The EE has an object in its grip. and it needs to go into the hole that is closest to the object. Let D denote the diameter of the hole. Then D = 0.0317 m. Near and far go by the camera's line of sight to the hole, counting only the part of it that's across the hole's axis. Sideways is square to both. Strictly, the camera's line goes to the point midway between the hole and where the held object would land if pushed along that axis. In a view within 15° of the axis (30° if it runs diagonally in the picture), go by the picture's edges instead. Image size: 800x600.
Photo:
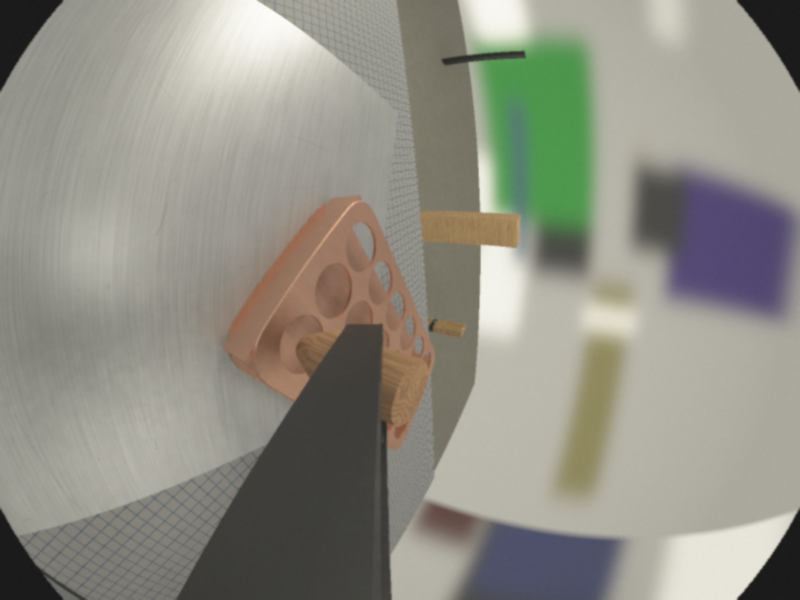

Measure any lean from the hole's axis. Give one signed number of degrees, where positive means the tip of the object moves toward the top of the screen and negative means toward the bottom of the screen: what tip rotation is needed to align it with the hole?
-5
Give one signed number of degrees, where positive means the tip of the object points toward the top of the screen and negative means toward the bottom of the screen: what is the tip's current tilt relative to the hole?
5
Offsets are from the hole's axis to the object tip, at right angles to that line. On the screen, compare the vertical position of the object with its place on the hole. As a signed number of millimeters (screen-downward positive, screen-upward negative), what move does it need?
-1.2 mm
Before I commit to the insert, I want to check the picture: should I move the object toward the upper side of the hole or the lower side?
Move it toward the upper side in the picture.
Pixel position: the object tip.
[306, 348]
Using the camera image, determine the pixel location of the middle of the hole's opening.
[303, 344]
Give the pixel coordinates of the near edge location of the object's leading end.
[296, 344]
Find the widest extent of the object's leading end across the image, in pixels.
27 px
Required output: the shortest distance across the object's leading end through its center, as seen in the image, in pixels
19 px
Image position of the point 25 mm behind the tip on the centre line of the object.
[342, 364]
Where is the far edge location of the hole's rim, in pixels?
[322, 351]
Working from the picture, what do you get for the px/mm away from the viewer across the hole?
1.3
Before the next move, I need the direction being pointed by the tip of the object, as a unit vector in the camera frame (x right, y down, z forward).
[-0.85, -0.20, 0.49]
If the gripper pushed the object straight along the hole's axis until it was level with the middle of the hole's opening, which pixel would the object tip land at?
[302, 346]
